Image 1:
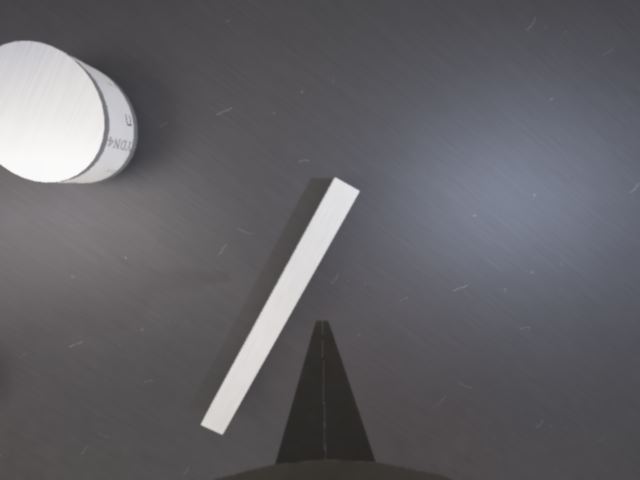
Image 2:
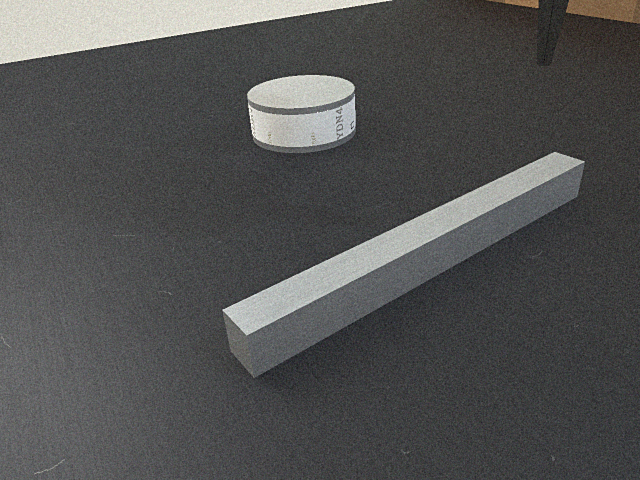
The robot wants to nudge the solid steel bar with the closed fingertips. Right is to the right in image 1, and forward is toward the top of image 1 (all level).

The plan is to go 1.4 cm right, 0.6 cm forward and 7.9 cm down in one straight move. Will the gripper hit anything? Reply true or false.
false
